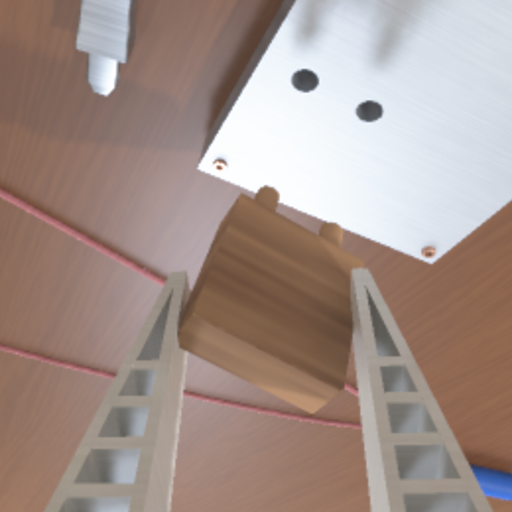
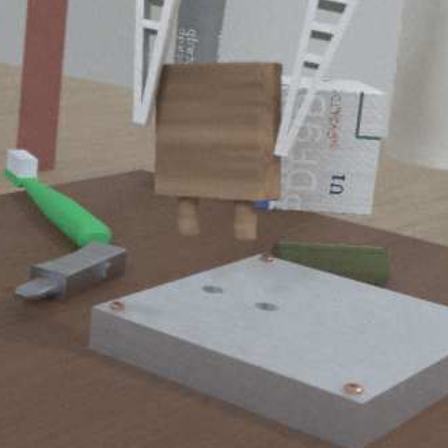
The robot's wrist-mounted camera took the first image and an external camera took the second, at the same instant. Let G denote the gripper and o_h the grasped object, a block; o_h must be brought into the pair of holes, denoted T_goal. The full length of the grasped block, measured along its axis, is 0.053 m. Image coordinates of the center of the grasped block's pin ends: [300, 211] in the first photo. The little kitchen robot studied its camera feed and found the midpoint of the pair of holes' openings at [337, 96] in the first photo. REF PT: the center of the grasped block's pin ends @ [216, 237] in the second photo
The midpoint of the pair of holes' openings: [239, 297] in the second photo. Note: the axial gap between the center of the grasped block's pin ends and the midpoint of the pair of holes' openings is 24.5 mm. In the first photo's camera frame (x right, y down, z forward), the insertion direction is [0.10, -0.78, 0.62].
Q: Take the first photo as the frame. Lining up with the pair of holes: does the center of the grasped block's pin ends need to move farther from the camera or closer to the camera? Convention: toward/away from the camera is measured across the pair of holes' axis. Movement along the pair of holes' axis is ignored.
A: closer
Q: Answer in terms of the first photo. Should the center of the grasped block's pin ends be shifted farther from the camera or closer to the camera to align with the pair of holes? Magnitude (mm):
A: 20.8 mm closer
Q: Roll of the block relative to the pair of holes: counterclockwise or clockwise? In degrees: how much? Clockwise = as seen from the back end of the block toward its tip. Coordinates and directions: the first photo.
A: 0.8° clockwise
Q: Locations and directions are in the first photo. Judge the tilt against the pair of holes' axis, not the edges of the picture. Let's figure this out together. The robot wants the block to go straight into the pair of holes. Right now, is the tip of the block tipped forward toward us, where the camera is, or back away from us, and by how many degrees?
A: Back away from us, 8.3 degrees.
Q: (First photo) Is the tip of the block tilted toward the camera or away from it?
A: away
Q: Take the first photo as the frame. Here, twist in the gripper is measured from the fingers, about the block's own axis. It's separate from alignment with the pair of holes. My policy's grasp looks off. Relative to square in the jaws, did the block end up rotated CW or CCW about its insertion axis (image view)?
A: CW
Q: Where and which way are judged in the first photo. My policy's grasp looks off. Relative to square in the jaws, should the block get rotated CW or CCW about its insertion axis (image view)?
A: CCW
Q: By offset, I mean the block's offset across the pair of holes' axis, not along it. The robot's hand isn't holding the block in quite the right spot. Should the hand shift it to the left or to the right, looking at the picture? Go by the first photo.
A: It should shift it to the right.
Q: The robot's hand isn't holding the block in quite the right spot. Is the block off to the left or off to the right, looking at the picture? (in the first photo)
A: It's off to the left.
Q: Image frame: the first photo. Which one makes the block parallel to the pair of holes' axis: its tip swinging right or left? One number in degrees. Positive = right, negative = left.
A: -6.5
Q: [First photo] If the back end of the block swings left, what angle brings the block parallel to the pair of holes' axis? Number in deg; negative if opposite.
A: -6.5
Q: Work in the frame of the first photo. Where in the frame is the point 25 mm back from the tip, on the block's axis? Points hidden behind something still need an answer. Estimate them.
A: [282, 275]
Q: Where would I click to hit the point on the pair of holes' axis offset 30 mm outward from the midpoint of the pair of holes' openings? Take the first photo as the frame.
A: [332, 175]
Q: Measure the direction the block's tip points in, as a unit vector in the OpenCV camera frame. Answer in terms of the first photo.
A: [0.21, -0.66, 0.72]
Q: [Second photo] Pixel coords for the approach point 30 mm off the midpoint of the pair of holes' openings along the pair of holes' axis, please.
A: [249, 208]
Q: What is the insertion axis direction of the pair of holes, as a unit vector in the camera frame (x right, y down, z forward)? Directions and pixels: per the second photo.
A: [-0.08, 0.98, 0.17]
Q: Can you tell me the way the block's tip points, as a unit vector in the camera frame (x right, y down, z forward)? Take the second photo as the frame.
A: [-0.01, 1.00, 0.01]
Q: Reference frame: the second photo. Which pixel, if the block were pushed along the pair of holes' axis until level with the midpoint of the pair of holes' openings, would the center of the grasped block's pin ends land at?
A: [207, 313]
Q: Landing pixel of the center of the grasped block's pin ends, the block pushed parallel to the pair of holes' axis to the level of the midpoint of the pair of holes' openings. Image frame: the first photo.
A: [307, 149]
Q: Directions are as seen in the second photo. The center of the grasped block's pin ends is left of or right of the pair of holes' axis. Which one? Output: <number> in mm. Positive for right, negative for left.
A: -9.2
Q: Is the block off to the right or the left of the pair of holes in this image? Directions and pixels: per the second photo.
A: The left
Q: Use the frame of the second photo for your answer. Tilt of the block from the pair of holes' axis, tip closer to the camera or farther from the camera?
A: closer
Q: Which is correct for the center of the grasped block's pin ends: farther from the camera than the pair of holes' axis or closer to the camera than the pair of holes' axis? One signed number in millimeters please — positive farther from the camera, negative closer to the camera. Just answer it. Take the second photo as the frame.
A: -20.1
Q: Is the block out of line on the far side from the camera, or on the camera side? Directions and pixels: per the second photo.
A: On the camera side, 20.1 mm.
